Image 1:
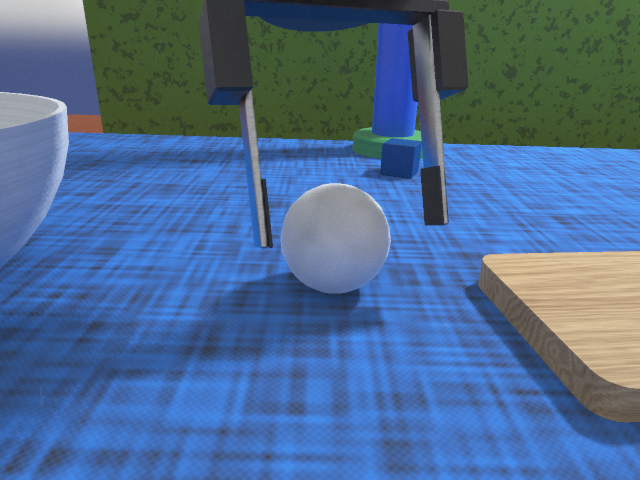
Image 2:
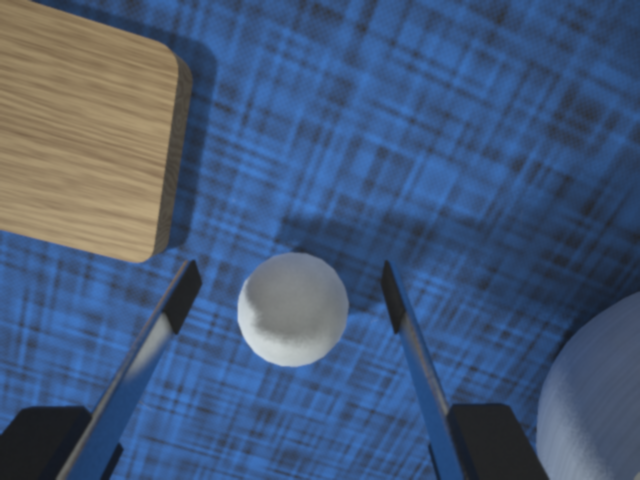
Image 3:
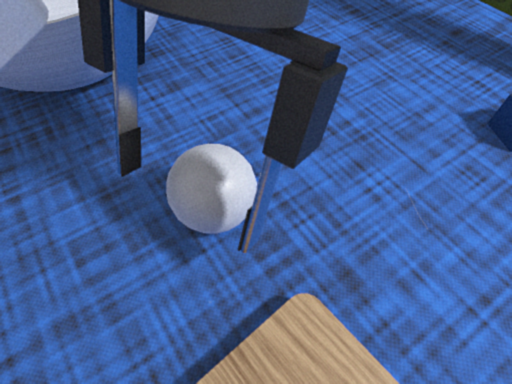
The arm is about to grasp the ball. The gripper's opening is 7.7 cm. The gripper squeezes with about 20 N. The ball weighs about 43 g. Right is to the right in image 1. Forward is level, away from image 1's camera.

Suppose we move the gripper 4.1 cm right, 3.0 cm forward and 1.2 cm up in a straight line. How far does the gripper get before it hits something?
About 2.0 cm
